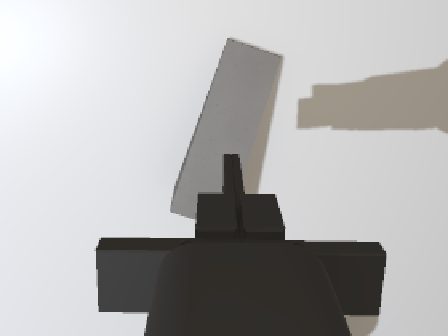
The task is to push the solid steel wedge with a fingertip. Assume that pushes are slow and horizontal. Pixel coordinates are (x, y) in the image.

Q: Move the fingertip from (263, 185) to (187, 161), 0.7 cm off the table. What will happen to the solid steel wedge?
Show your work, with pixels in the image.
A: In the image, it goes mostly left.
The center of mass is at (218, 149).
The push's line passes below the center of mass.
Pushing left, below the center of mass, turns it clockwise.
Answer: It slides, and turns clockwise by about 30° (seen from above).
